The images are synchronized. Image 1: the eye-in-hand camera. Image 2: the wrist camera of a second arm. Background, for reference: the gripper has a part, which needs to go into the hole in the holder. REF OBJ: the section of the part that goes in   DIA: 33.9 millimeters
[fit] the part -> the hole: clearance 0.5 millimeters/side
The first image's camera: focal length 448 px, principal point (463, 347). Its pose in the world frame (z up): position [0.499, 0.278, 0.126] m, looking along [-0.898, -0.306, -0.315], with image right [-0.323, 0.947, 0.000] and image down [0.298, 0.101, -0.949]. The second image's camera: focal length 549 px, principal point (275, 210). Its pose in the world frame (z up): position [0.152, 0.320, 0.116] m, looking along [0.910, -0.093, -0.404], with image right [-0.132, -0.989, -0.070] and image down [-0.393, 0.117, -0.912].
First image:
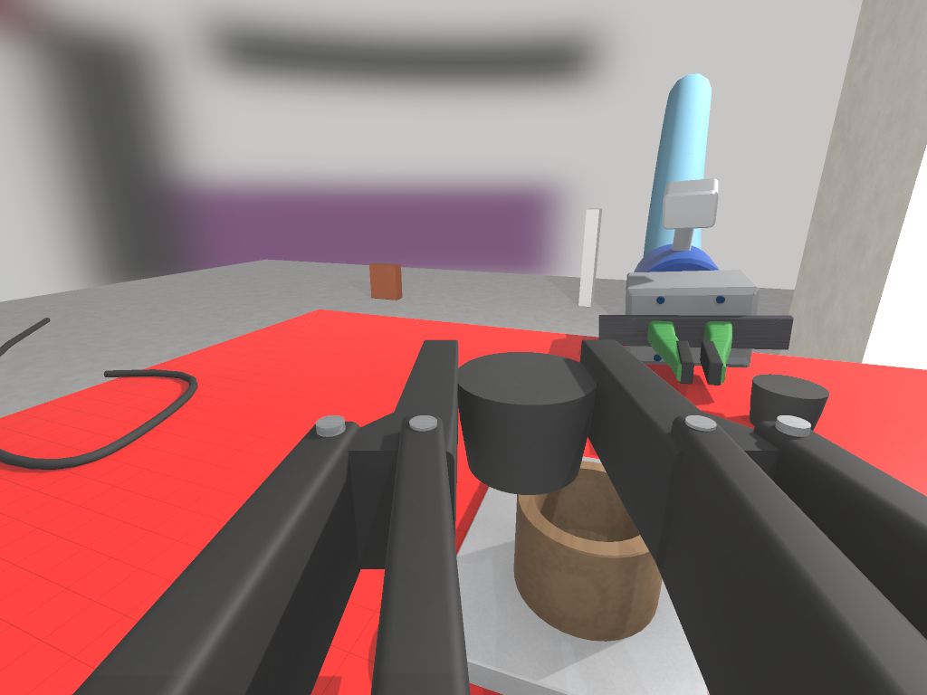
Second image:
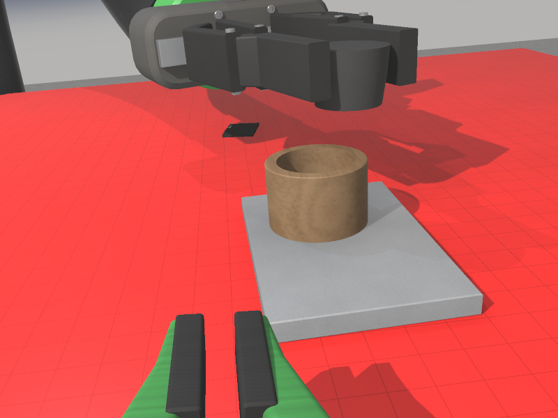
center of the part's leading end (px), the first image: (522, 460)
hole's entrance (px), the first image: (591, 500)
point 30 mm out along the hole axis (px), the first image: (600, 412)
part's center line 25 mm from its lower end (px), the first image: (525, 375)
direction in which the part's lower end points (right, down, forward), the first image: [0.02, 0.95, 0.32]
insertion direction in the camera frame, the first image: [0.00, 0.95, 0.31]
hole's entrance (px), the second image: (315, 159)
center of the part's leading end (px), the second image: (348, 103)
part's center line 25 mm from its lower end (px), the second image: (348, 46)
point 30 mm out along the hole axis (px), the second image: (312, 91)
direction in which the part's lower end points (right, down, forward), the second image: [0.05, 0.92, 0.40]
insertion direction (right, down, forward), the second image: [0.07, 0.91, 0.40]
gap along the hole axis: 19.5 mm
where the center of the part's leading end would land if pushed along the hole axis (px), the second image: (348, 144)
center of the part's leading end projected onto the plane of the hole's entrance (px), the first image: (519, 519)

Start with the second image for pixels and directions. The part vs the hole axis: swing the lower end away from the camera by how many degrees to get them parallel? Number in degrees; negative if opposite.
1

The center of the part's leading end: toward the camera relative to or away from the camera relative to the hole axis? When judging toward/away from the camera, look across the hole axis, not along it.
away

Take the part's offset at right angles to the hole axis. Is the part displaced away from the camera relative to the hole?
Yes
